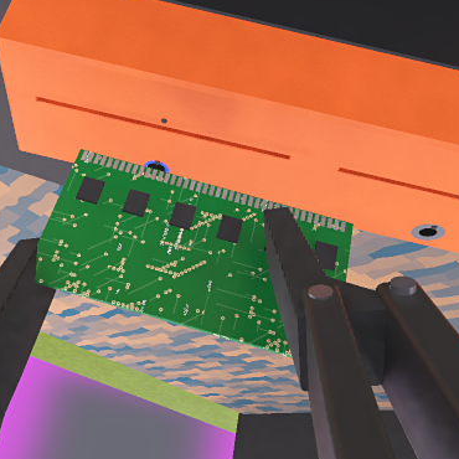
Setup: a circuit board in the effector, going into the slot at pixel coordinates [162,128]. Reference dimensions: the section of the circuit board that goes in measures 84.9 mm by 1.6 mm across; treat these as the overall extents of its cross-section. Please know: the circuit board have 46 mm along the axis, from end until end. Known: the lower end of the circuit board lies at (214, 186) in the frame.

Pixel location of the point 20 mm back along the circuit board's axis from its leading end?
(198, 241)

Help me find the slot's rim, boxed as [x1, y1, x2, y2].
[40, 98, 285, 159]

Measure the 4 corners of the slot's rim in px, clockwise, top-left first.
(40, 98), (285, 155), (283, 159), (41, 102)

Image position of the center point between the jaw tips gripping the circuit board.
(155, 252)

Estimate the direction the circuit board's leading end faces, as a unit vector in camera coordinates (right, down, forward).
[0.27, -0.84, 0.47]

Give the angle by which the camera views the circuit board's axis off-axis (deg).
54

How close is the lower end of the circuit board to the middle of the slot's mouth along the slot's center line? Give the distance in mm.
21.3 mm

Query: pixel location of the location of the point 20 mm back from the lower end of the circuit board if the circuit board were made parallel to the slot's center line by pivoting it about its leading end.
(203, 243)

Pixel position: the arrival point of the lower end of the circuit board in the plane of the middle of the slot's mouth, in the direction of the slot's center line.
(225, 132)

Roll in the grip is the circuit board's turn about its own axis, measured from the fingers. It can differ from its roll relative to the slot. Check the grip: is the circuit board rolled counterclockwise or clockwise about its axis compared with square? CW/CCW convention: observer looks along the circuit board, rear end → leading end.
clockwise

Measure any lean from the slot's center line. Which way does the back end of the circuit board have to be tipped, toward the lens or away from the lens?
Away from the lens

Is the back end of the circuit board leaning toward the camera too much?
Yes

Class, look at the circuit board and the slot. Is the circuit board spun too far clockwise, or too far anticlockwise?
anticlockwise

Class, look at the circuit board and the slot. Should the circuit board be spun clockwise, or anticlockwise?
clockwise

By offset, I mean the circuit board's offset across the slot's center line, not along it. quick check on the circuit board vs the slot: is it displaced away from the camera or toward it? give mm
toward the camera, 5.3 mm

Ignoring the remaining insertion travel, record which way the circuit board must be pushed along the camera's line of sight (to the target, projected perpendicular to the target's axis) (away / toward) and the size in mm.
Away, 5.3 mm

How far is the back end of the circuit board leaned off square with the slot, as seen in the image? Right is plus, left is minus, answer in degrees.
-4°

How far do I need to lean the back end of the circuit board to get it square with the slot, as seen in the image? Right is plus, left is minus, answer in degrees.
4°
